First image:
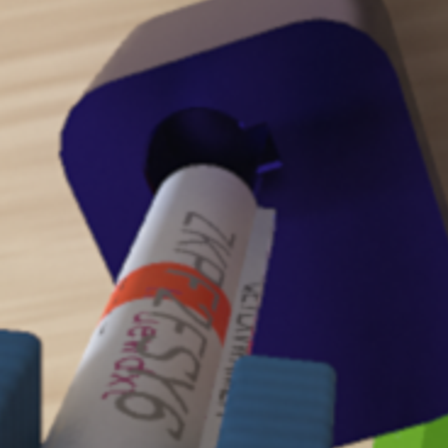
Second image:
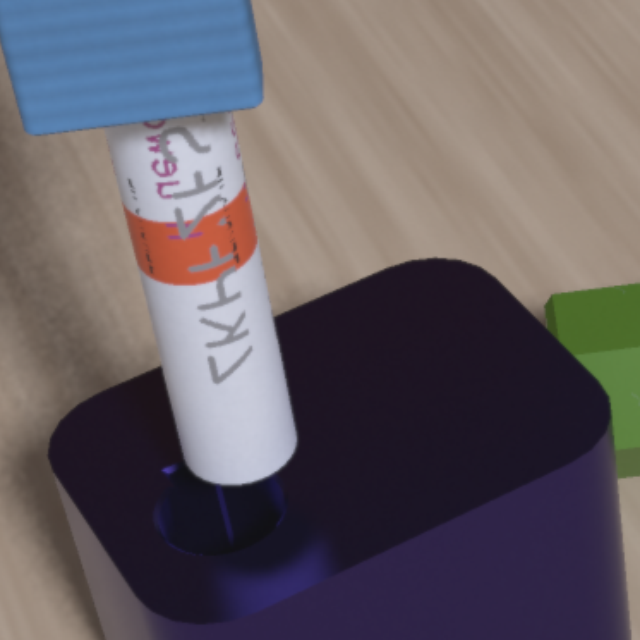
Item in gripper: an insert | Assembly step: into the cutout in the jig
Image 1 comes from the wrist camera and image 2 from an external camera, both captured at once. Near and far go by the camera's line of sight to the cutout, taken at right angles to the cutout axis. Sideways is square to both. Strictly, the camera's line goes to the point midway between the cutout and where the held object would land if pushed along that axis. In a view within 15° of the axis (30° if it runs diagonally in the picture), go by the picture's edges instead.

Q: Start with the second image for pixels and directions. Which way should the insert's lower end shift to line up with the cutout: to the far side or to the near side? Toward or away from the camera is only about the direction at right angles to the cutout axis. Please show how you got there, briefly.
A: The second image: tip at (240, 444), cutout at (220, 507)
The first image: tip at (206, 214), cutout at (202, 165)
Let g be the gap along the axis, d the offset away from the second image's camera, and s the offset to the right in the second image
s ≈ 3.7 mm
In the second image it looks 6.0 mm out along the axis: 0.74 g + 0.67 d - 0.01 s = 6.0
In the first image it looks 2.3 mm across the axis (right is positive): 0.92 d + 0.4 s = 2.3
Solving: g = 7.4 mm, d = 0.9 mm
Final answer: Near side
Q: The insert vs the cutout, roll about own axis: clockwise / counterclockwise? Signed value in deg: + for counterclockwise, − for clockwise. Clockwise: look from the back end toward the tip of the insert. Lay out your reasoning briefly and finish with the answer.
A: Across its tip, its midline runs from (184, 451) to (296, 437)
Matched to the cutout, that would run from (189, 467) to (290, 422)
So it's rolled about 25° clockwise
Final answer: -25
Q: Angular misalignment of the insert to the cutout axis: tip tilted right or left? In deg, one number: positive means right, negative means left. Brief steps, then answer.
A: Tip at (240, 444)
30 mm back along its center line: (191, 225)
If it were straight, that would be at (187, 223)
The difference has a component of 3.6 px right
At about 10.05 px/mm, that's 3.6 / 10.05 = 0.4 mm
Its back end leans asin(0.4 / 30) = 1° that way, so its tip points left
Final answer: -1
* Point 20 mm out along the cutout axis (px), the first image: (181, 225)
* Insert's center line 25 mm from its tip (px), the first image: (174, 308)
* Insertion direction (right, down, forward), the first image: [-0.03, -0.43, 0.90]
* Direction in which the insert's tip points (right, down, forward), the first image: [-0.01, -0.44, 0.90]
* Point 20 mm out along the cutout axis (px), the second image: (186, 369)
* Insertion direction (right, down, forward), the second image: [0.11, 0.72, 0.68]
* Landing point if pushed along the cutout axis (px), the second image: (251, 493)
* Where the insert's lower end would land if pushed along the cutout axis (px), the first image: (212, 193)
